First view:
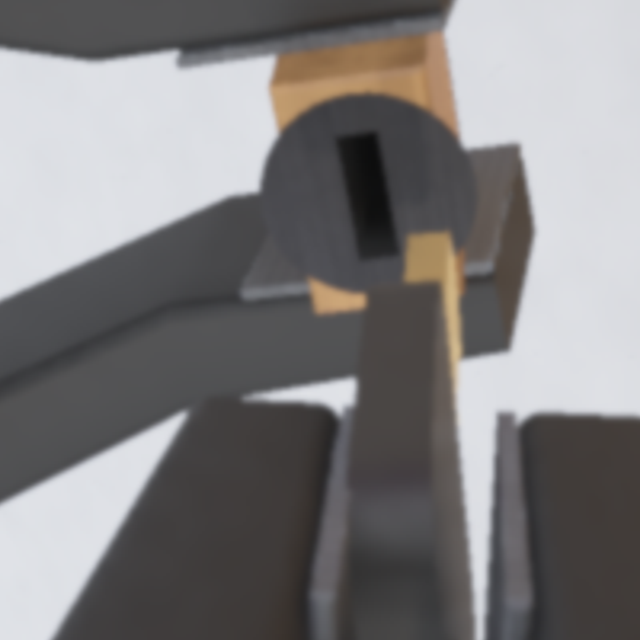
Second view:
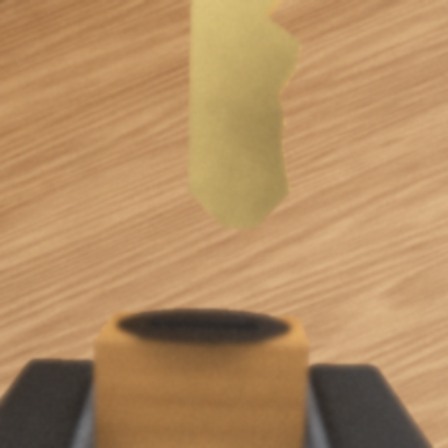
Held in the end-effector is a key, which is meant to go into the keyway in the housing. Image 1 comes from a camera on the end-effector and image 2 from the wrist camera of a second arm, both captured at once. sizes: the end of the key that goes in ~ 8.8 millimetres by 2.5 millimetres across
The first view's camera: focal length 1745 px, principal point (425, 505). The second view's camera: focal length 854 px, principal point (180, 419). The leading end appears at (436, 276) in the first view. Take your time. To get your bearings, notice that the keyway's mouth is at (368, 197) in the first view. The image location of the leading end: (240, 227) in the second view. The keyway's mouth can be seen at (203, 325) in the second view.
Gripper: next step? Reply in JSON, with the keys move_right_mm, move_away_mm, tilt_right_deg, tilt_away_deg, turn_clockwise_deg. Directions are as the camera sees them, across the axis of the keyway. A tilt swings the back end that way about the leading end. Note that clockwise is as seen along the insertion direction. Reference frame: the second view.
{"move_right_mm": -2.8, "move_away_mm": -4.3, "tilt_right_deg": 0, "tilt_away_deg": 0, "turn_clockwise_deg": -3}
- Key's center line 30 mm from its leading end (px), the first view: (424, 544)
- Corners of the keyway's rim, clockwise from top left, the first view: (334, 136), (377, 130), (400, 255), (359, 260)
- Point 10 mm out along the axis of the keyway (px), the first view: (360, 262)
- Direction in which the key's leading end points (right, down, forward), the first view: [0.02, -0.56, 0.83]
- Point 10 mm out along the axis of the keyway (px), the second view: (206, 202)
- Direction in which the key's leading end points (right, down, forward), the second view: [-0.02, 0.95, 0.31]
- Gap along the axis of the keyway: 8 mm
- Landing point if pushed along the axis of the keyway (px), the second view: (237, 316)
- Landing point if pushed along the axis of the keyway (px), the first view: (438, 225)
